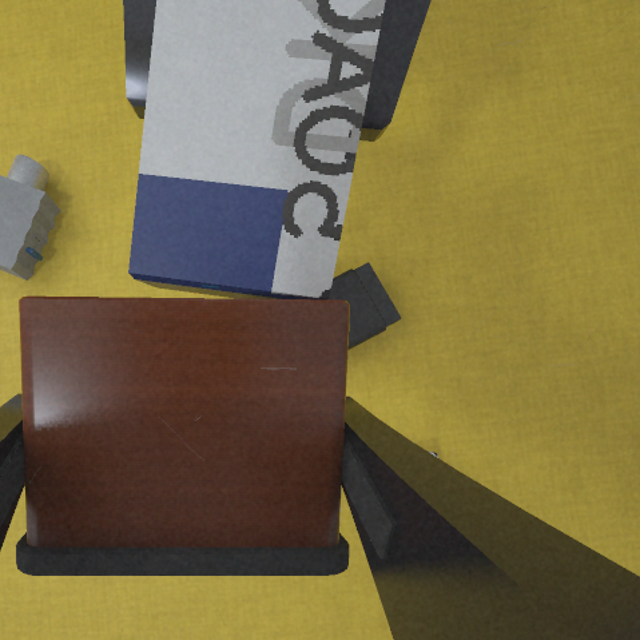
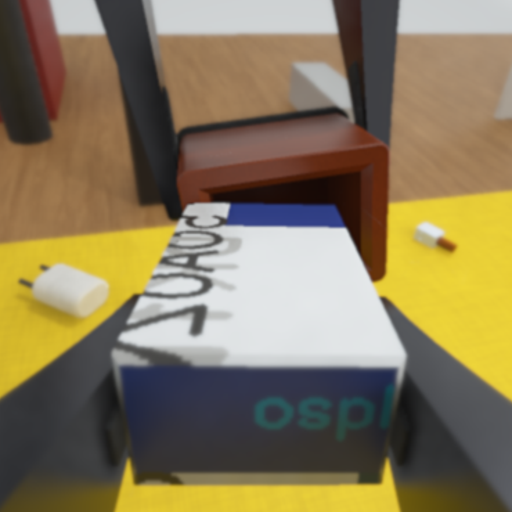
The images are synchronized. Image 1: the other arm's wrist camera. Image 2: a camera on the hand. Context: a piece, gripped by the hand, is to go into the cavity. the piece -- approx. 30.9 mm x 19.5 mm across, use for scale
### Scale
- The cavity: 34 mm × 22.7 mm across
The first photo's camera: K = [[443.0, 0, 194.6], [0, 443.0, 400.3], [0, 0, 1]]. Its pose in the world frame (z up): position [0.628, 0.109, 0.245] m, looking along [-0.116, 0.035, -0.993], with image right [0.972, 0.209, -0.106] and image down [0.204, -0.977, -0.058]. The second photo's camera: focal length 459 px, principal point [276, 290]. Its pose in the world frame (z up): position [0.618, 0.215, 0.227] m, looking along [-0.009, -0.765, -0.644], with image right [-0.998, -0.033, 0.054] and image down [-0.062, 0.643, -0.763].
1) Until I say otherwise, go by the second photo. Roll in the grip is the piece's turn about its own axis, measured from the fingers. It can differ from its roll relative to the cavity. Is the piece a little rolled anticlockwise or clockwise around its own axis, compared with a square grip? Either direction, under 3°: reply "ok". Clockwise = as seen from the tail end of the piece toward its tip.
ok
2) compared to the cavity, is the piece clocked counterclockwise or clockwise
clockwise
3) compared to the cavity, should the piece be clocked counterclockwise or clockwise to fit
counterclockwise
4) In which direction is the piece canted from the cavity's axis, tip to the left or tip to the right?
Right
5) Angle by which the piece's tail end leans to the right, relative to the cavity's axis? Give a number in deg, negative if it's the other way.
-6
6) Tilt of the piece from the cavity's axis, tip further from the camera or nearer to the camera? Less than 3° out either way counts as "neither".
Further
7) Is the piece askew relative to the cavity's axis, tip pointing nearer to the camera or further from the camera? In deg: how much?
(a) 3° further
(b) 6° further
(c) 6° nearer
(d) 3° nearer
b
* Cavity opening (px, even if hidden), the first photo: [185, 309]
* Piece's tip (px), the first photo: [228, 295]
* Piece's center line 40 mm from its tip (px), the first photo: [266, 36]
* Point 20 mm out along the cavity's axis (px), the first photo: [186, 188]
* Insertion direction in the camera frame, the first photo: [-0.01, 0.99, 0.11]
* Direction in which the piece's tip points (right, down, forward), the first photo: [-0.14, 0.97, 0.19]
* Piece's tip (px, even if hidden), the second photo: [261, 246]
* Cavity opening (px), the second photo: [291, 233]
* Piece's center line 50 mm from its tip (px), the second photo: [260, 391]
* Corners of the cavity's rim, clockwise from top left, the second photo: [209, 197], [363, 173], [364, 264], [226, 287]
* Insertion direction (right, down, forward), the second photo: [-0.16, -0.51, 0.85]
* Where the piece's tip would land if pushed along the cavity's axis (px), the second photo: [260, 241]
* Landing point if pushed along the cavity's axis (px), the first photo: [228, 310]
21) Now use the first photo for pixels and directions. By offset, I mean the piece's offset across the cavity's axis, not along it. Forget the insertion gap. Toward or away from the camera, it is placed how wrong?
Too far away from the camera
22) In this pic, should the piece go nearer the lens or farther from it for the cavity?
Nearer
